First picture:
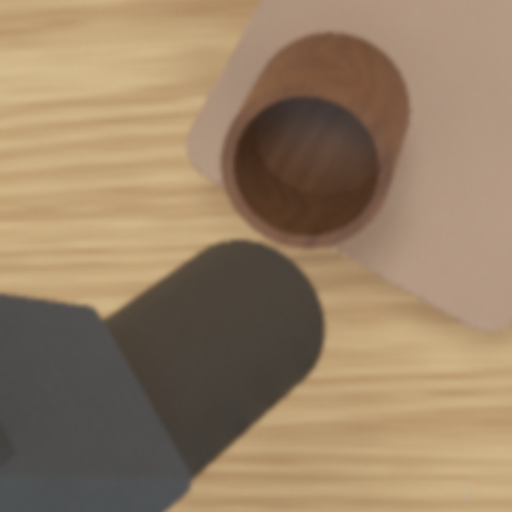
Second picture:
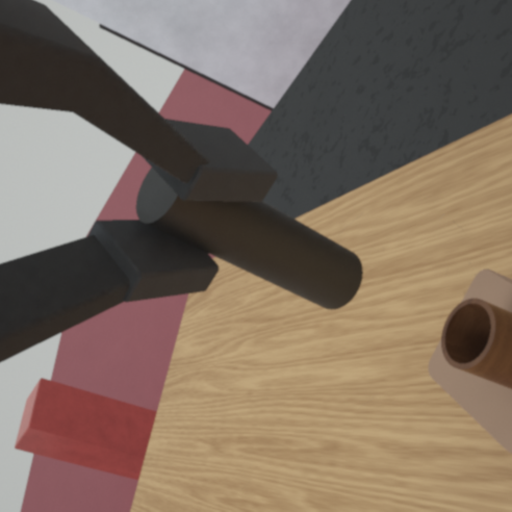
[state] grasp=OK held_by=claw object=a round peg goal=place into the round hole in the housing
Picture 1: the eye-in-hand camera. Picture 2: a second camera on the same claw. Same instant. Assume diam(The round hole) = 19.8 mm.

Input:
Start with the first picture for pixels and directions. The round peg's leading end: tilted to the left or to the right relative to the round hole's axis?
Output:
right

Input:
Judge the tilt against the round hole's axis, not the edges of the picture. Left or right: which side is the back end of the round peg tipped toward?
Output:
Left

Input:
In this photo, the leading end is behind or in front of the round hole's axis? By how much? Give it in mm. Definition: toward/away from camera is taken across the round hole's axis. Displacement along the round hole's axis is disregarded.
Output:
0.3 mm behind

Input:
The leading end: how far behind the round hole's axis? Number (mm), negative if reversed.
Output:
+0.3
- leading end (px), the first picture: (248, 318)
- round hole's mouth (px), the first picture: (305, 167)
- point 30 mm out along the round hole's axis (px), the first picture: (270, 248)
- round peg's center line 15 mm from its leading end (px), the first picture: (187, 367)
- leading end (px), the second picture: (337, 279)
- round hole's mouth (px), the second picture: (467, 333)
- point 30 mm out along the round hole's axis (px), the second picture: (392, 302)
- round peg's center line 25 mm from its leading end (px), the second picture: (279, 249)
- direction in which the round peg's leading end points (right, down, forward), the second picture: [0.72, 0.40, 0.57]
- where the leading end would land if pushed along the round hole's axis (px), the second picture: (465, 331)
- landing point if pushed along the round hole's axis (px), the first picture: (310, 172)
